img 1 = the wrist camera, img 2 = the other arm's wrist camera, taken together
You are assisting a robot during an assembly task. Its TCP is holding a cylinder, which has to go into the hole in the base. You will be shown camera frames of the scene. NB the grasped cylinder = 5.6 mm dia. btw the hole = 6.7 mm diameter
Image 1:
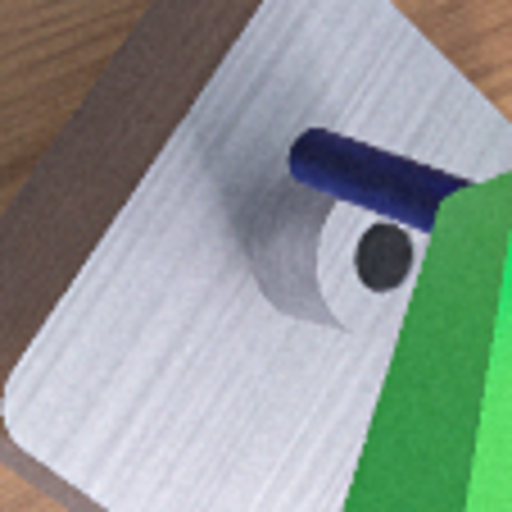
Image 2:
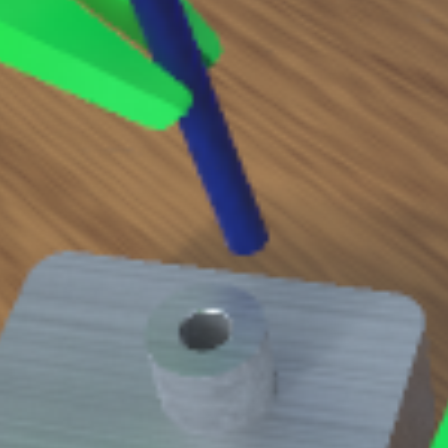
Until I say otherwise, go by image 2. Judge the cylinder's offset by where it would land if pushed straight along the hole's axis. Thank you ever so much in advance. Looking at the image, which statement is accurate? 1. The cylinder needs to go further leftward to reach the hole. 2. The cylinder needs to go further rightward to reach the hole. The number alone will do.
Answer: 1

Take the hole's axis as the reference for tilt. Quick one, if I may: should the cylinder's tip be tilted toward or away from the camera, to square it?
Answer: Toward

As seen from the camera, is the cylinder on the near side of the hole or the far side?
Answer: far

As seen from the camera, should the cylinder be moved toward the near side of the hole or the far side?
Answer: near

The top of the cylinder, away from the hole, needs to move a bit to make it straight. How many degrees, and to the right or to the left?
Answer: 7.2° to the right
